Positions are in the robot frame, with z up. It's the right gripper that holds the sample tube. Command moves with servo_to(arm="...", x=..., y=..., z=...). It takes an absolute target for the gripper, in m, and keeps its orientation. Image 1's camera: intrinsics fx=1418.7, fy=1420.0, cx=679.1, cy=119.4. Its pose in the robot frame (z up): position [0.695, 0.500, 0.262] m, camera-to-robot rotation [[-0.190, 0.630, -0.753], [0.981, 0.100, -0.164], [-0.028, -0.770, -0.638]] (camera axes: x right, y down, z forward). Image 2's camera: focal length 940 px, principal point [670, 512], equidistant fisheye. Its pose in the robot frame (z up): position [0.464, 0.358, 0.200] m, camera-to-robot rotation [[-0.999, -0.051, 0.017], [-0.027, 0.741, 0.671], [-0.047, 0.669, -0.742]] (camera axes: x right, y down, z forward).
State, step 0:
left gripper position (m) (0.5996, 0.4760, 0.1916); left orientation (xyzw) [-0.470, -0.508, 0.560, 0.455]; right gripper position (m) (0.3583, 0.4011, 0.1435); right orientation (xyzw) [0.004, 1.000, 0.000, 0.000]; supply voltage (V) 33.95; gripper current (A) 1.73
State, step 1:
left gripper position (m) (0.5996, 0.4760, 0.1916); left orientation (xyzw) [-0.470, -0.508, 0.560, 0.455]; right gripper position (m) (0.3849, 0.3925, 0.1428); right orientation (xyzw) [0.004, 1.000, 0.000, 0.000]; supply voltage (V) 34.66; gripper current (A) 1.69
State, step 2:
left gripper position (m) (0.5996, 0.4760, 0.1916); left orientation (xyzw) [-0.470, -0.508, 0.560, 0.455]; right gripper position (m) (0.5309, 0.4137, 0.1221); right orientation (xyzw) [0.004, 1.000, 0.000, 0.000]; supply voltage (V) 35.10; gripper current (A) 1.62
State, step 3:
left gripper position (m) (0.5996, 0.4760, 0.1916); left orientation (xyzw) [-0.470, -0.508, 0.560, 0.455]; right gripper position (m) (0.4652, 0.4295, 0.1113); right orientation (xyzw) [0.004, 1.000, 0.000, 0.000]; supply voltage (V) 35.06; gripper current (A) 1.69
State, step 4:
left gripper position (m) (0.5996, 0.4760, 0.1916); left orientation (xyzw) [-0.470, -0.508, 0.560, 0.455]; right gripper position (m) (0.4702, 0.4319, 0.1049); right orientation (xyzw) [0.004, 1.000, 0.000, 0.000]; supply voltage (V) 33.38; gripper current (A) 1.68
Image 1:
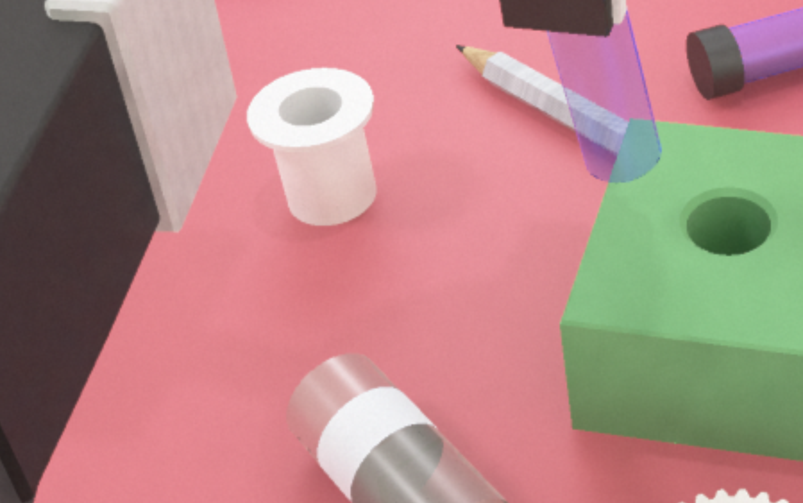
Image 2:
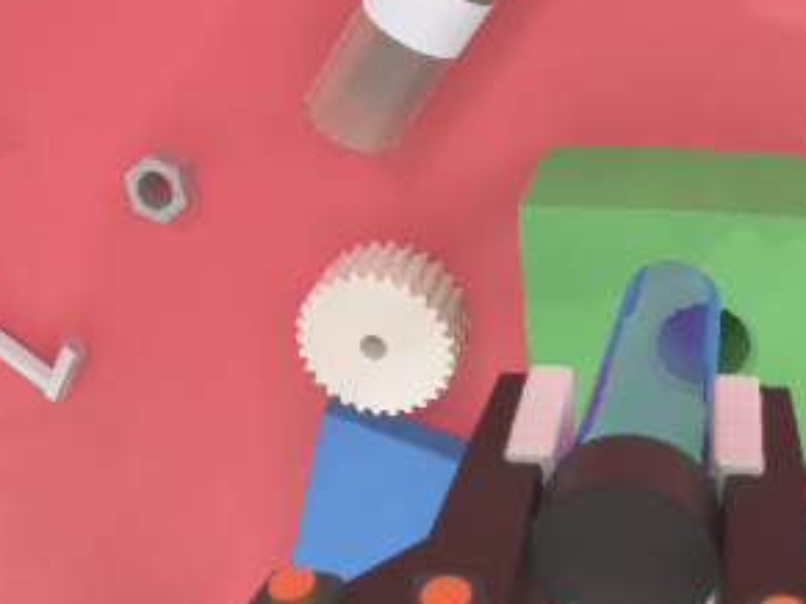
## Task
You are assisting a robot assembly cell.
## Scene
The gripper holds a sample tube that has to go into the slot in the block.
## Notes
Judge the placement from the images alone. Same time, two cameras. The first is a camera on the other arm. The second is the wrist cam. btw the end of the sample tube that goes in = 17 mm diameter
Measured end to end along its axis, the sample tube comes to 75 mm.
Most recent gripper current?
1.68 A

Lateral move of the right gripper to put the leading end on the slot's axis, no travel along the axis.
servo_to(arm="right", x=0.4642, y=0.4539, z=0.1049)

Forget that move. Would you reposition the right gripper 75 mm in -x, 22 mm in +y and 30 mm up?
servo_to(arm="right", x=0.3952, y=0.4539, z=0.1349)
